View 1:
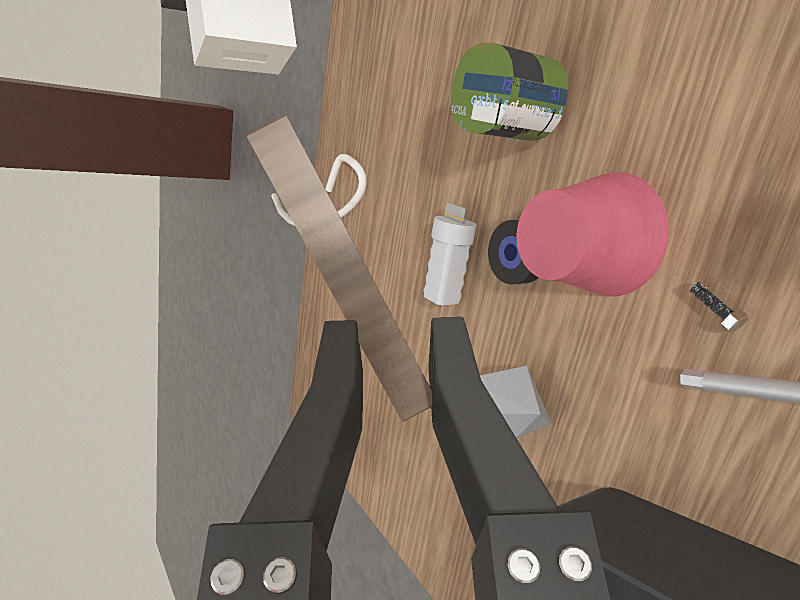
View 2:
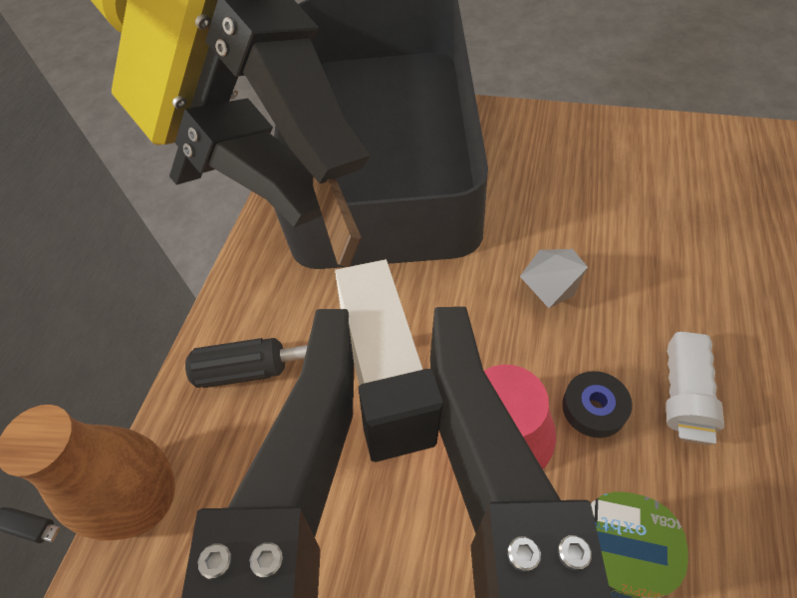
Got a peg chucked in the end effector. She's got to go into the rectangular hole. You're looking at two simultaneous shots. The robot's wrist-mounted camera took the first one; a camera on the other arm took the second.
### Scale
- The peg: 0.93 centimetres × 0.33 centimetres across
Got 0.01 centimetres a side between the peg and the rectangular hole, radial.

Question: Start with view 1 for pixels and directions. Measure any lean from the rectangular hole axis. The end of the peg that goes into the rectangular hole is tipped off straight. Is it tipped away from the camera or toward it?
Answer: toward
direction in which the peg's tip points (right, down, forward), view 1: [-0.46, -0.87, -0.17]
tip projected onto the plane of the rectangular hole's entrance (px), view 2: [361, 294]
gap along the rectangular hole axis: 15 mm
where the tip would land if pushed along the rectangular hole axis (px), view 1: [257, 56]
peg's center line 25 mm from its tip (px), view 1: [324, 232]
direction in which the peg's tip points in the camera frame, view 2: [0.23, 0.50, -0.83]

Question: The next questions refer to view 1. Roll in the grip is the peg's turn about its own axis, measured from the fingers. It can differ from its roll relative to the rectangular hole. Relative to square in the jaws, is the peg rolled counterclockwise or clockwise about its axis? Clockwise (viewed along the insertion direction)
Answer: clockwise
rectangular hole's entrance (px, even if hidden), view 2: [362, 288]

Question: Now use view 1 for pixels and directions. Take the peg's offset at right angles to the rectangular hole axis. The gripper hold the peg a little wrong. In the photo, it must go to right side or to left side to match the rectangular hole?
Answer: Left side

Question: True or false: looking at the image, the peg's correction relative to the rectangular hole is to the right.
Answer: False

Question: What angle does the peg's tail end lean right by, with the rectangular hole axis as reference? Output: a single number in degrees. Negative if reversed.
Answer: 21

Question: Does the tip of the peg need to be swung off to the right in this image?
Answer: Yes.
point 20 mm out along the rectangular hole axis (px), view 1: [257, 150]

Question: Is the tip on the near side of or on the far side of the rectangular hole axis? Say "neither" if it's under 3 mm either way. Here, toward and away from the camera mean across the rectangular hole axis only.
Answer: neither
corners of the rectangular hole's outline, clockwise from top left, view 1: [223, 49], [270, 54], [265, 63], [219, 57]
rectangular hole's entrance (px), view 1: [245, 56]
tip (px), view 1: [266, 125]
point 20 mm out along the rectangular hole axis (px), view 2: [346, 231]
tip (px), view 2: [349, 251]

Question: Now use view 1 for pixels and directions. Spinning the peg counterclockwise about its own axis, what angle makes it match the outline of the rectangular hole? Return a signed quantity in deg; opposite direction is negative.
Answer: -29

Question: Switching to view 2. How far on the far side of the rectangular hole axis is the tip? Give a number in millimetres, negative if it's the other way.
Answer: 2
